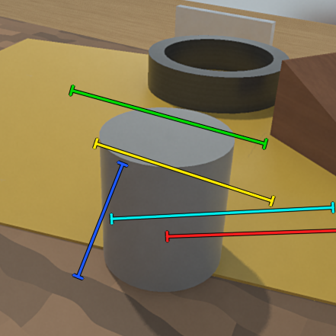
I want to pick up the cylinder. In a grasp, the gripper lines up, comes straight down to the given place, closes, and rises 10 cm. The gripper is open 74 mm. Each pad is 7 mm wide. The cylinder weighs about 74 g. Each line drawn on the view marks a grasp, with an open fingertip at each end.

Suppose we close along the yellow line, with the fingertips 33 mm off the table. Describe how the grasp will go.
It's held firmly, and lifts cleanly.
